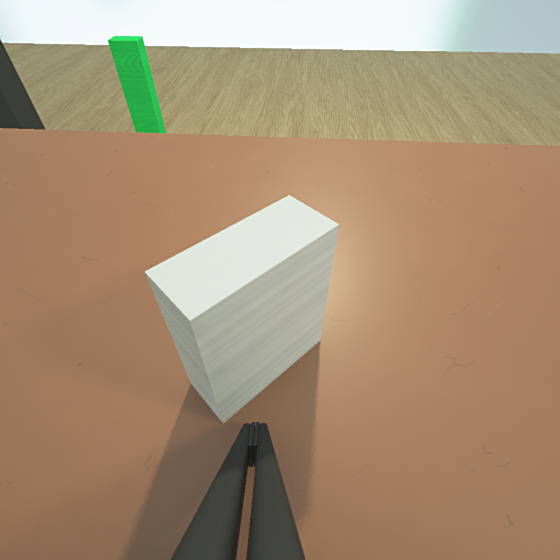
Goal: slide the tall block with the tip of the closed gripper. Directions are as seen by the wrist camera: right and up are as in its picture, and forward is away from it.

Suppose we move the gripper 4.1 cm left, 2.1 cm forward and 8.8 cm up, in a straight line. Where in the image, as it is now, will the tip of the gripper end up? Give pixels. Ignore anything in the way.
(177, 239)

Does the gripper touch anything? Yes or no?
Yes
